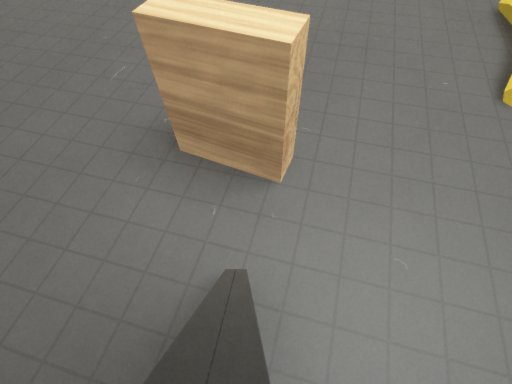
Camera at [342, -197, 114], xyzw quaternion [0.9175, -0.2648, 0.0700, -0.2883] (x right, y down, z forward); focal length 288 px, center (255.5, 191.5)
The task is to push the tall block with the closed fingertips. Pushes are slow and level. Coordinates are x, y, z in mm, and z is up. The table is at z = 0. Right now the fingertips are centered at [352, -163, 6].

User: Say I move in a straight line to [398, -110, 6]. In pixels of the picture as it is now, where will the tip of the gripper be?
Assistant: [264, 145]

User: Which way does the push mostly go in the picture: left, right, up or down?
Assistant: up

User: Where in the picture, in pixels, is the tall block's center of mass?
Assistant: [229, 99]

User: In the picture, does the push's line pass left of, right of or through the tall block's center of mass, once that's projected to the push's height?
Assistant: Right of it

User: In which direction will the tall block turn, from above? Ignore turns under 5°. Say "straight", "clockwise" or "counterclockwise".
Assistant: counterclockwise

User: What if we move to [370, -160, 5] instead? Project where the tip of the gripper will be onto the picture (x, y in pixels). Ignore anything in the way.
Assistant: [274, 251]

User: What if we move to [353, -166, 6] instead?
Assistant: [245, 285]

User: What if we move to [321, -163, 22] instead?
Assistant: [145, 317]
